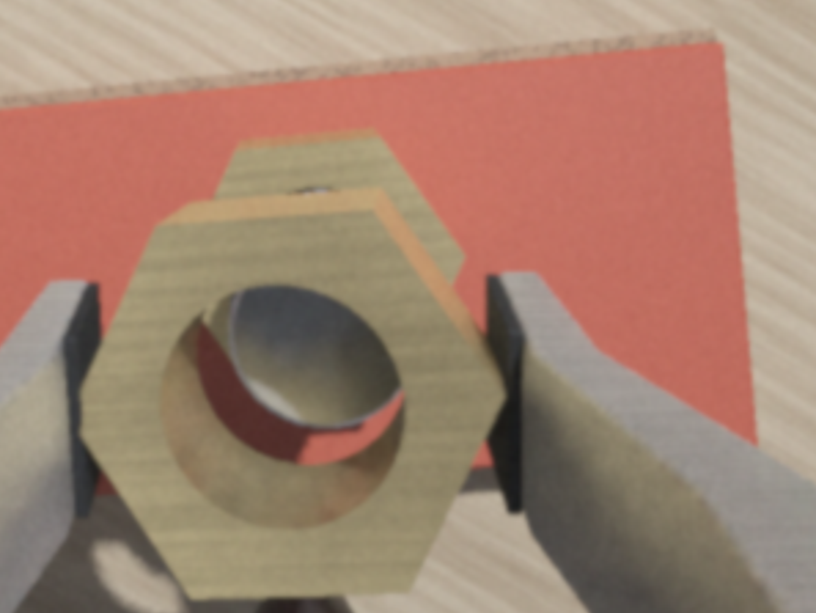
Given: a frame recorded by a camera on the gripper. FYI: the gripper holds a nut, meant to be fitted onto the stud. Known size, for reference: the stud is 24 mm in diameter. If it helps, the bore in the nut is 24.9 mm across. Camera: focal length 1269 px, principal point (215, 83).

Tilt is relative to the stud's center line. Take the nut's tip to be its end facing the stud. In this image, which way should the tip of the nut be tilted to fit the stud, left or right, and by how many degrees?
Left, 6 degrees

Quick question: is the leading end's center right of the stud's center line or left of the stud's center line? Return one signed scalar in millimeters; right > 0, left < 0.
-2.9

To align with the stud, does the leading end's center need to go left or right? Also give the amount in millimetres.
2.9 mm right

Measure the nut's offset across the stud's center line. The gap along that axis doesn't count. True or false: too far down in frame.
True

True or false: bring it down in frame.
False

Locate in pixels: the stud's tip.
(325, 333)

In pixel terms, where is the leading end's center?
(301, 358)

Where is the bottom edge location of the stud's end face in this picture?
(324, 424)

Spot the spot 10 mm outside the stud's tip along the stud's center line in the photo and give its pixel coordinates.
(326, 354)

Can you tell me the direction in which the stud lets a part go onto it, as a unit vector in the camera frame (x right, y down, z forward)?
[0.07, -0.03, 1.00]

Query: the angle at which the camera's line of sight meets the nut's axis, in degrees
15

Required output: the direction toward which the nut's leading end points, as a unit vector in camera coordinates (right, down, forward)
[0.17, -0.03, 0.99]

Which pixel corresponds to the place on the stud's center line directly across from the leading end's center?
(325, 339)

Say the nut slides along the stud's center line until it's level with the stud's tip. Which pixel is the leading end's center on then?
(300, 352)
